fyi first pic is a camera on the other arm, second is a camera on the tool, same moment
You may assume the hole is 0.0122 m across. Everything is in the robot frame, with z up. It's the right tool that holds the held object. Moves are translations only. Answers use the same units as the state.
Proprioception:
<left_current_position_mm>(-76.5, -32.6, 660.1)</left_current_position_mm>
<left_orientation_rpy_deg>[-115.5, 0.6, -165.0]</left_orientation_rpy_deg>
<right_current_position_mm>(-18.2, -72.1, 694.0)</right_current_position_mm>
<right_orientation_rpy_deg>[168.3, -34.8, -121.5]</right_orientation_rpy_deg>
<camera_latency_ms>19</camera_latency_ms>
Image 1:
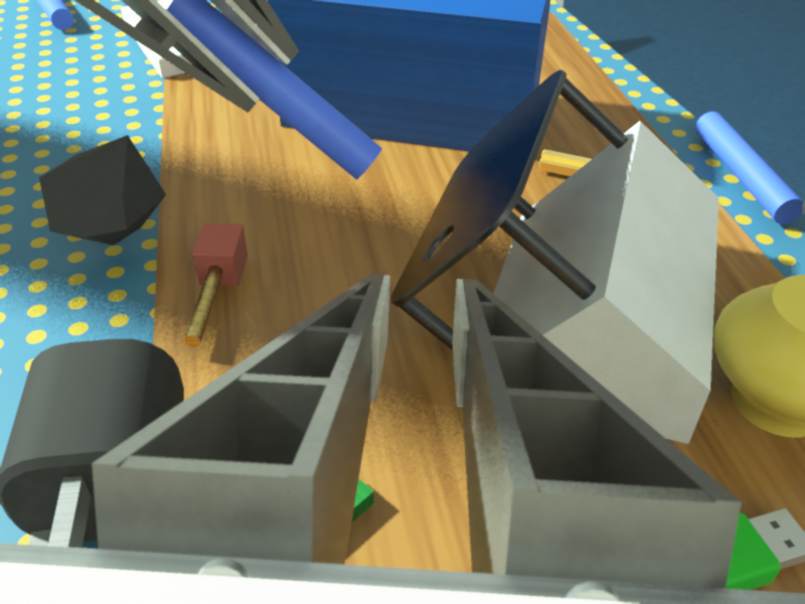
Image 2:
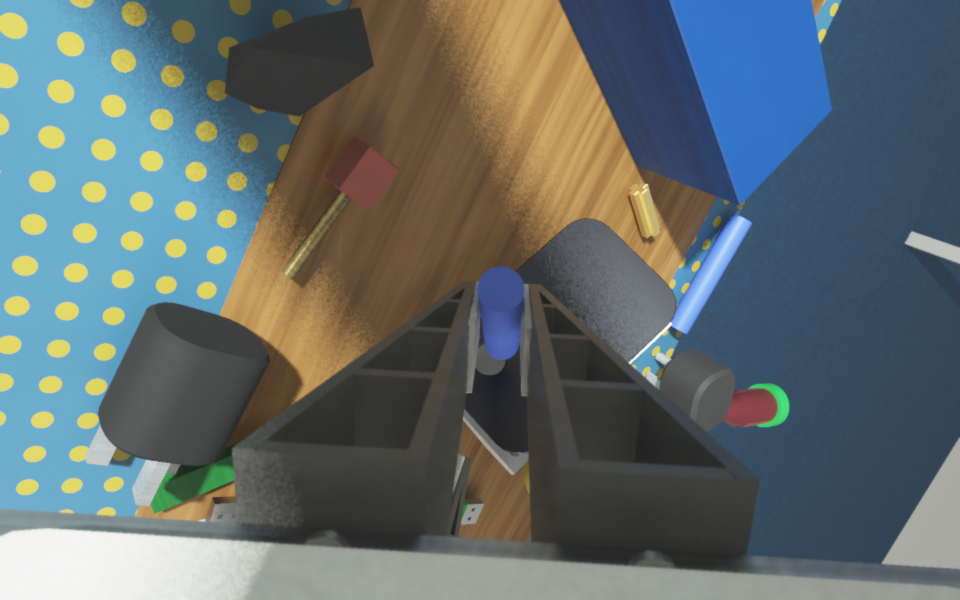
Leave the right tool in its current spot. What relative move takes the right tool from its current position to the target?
(0.0, 0.0, 0.0)
